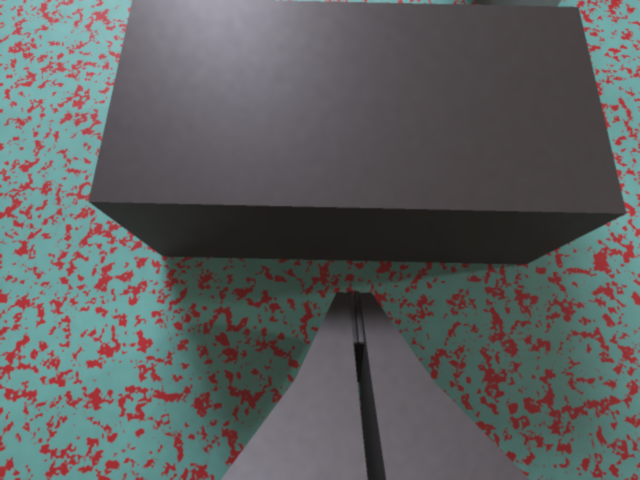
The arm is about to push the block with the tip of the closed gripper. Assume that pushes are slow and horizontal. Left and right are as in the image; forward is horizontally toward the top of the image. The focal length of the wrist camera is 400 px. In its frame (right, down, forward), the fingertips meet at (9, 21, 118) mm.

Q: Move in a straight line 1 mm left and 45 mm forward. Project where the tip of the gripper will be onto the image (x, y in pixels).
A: (344, 172)

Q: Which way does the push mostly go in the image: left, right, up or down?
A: up

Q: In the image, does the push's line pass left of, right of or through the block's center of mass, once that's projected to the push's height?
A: Through it

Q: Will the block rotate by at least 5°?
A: No
